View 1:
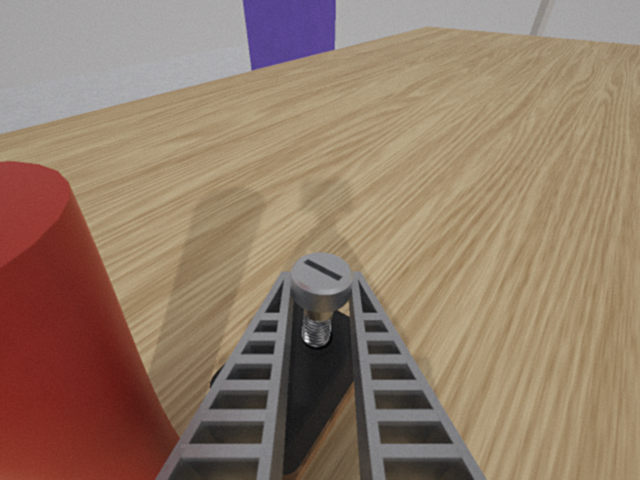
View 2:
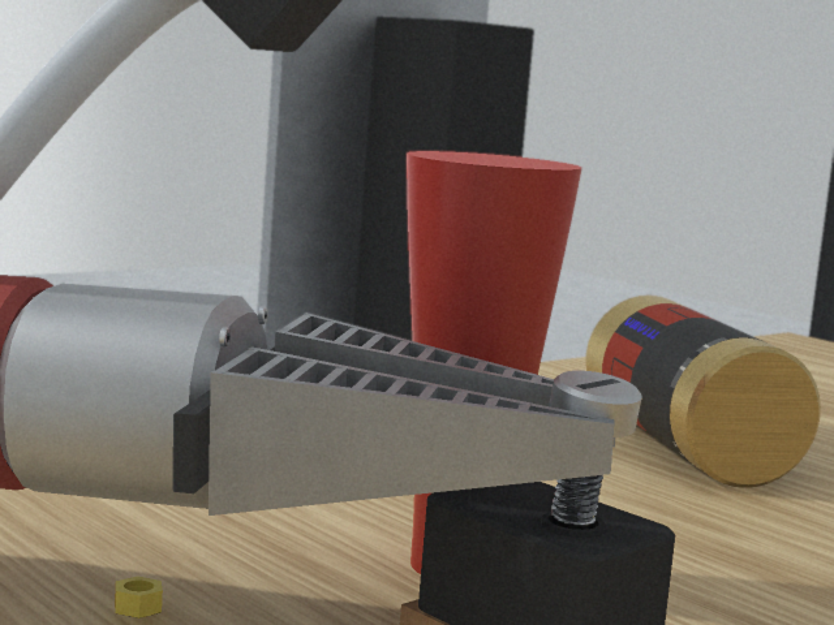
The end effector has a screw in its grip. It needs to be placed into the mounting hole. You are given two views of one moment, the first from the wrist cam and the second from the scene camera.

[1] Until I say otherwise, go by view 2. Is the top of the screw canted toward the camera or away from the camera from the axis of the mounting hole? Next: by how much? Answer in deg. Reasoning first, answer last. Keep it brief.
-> Tip at (572, 517)
30 mm back along its center line: (593, 410)
If it were straight, that would be at (584, 406)
The difference has a component of 2.1 px toward the camera
At about 0.91 px/mm, that's 2.1 / 0.91 = 2.3 mm
Its top leans asin(2.3 / 30) = 4° that way, so its tip points away from the camera
Final answer: 4° toward
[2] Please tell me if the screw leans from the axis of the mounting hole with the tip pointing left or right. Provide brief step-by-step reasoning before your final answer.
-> Tip at (572, 517)
30 mm back along its center line: (593, 410)
If it were straight, that would be at (584, 406)
The difference has a component of 9.6 px right
At about 3.91 px/mm, that's 9.6 / 3.91 = 2.5 mm
Its top leans asin(2.5 / 30) = 5° that way, so its tip points left
Final answer: left
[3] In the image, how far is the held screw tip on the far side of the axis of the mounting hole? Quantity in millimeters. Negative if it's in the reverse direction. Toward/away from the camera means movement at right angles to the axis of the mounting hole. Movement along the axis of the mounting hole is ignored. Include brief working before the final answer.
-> View 2: tip at (572, 517), mounting hole at (573, 521)
View 1: tip at (315, 335), mounting hole at (317, 336)
Let g be the gap along the axis, d the offset away from view 2's camera, and s the offset to the right in view 2
s ≈ -0.3 mm
In view 2 it looks 1.0 mm out along the axis: 0.95 g + 0.31 d = 1.0
In view 1 it looks -0.8 mm across the axis (right is positive): -1.0 d - 0.02 s = -0.8
Solving: g = 0.8 mm, d = 0.8 mm
Final answer: +0.8
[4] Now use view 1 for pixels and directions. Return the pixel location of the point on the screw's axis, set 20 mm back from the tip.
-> (319, 303)
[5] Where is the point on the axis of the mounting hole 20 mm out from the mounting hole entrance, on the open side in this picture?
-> (317, 306)
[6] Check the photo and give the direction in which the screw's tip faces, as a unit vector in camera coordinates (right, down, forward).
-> [-0.07, 0.82, 0.57]
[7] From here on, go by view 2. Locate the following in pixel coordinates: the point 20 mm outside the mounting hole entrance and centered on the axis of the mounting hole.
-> (581, 447)
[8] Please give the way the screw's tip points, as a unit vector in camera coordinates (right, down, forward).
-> [-0.15, 0.95, 0.26]
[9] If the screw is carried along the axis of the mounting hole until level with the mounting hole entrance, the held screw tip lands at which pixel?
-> (572, 519)
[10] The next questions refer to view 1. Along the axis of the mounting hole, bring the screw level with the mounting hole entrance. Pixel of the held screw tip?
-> (315, 336)
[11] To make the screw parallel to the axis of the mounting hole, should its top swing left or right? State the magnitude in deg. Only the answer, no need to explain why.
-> 4° left
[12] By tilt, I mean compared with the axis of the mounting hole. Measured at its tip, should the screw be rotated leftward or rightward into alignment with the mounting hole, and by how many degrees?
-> Rightward, 4°
